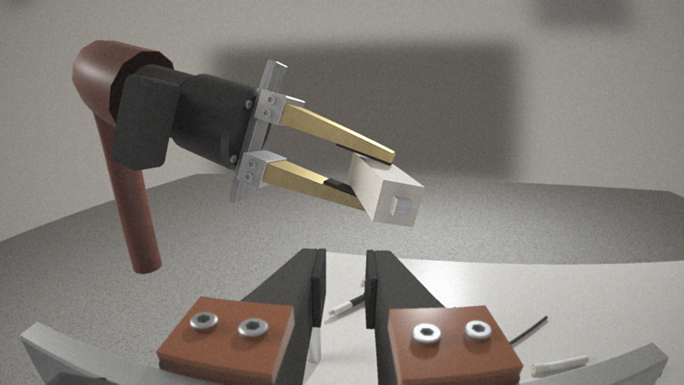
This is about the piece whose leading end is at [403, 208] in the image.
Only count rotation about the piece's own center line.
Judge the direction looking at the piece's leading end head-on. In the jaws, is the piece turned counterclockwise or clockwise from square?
Counterclockwise

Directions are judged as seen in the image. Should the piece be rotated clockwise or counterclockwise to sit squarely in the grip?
Clockwise

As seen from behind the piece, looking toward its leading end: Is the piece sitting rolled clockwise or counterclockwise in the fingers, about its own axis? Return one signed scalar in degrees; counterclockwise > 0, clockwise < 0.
-7

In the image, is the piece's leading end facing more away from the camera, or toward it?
Toward
